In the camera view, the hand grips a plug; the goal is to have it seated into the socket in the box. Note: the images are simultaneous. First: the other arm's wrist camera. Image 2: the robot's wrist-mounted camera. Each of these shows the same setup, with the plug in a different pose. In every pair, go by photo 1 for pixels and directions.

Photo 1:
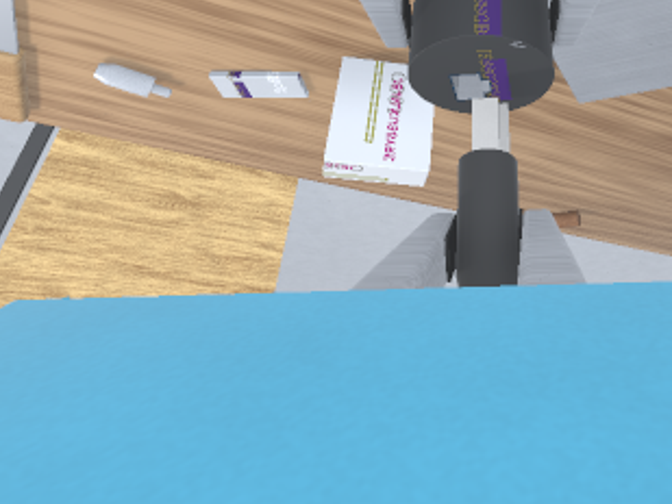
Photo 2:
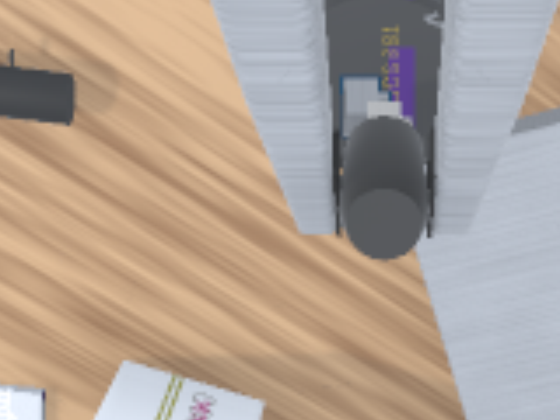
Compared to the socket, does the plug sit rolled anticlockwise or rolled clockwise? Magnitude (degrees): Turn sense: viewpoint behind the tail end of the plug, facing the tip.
0°
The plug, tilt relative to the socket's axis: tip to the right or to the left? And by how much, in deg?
0°
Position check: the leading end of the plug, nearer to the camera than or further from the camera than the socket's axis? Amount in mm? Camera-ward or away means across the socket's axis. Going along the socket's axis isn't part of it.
2.3 mm further
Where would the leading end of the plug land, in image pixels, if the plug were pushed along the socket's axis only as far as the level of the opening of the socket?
(487, 91)

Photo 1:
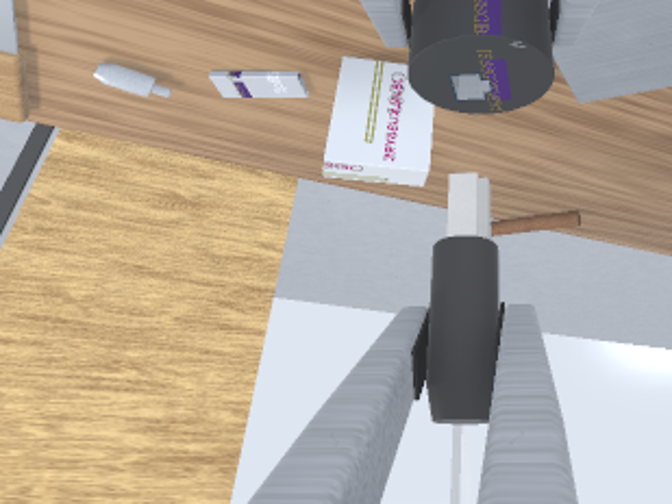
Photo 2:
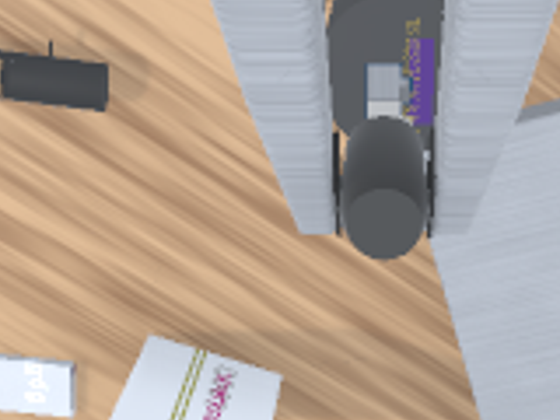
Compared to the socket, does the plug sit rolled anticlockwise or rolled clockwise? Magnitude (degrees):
0°
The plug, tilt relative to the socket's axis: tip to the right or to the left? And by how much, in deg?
0°
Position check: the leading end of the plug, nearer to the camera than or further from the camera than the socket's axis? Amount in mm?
0.0 mm
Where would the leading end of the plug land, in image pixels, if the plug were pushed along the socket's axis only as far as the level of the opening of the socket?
(468, 87)

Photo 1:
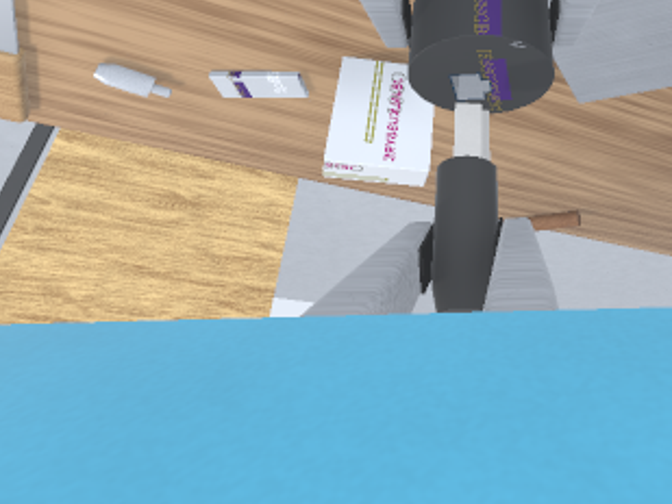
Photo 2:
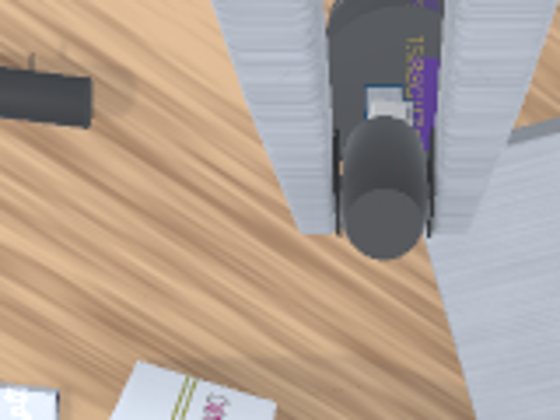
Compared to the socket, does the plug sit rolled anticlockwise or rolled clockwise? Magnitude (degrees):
9° clockwise
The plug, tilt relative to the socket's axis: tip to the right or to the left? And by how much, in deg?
0°
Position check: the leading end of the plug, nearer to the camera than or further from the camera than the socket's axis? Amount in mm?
0.2 mm further
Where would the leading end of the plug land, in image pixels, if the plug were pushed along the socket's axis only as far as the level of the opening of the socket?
(468, 87)

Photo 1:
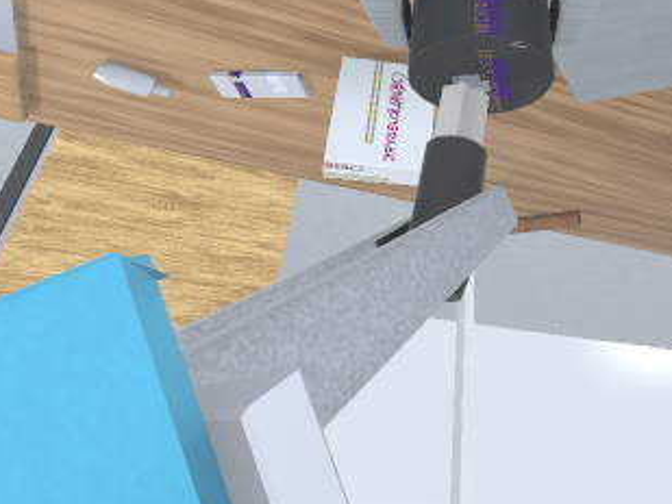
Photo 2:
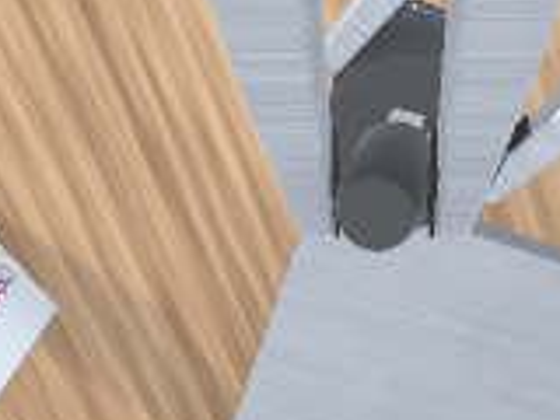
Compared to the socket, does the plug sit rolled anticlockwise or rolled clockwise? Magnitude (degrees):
23° anticlockwise
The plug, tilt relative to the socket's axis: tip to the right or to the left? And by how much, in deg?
7° right
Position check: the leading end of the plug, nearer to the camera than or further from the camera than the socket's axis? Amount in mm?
4.6 mm nearer
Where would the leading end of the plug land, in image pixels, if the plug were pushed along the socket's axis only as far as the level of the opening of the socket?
(466, 78)

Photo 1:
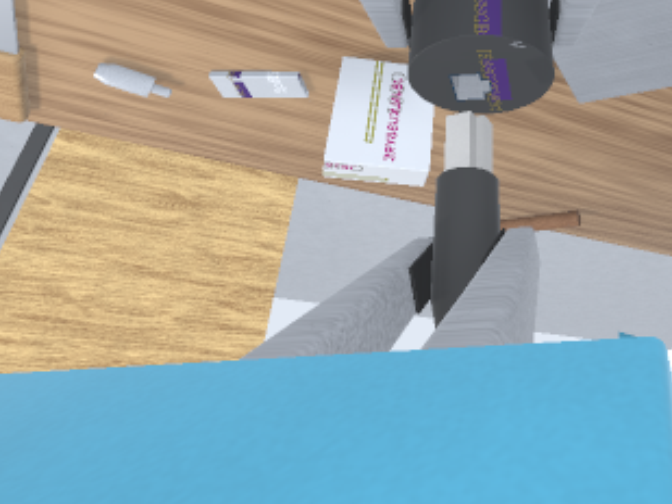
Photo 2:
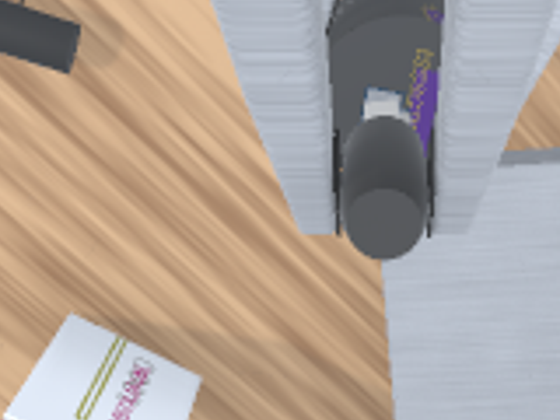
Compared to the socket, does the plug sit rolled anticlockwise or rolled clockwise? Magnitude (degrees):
18° anticlockwise
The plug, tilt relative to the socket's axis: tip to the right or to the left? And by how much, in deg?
0°
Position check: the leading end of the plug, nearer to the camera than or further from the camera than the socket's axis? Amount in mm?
2.0 mm nearer
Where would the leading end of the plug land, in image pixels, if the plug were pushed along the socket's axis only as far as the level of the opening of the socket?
(469, 83)

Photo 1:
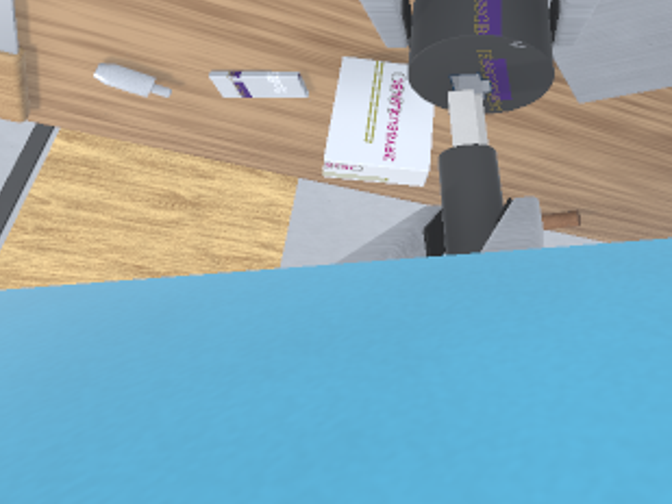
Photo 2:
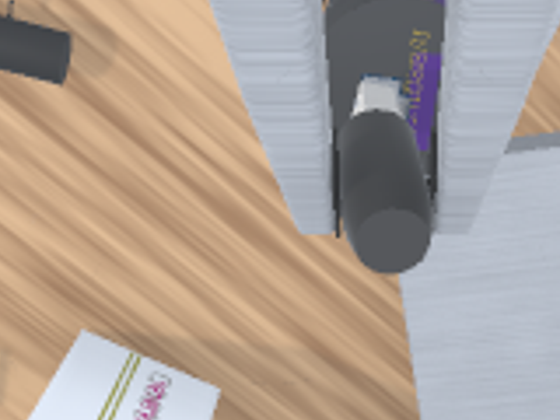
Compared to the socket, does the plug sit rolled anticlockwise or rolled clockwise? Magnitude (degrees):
7° clockwise
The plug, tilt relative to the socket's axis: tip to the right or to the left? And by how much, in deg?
7° left
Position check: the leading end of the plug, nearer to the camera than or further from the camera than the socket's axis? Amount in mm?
0.1 mm nearer
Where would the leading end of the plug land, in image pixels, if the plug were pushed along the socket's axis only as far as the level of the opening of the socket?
(461, 87)
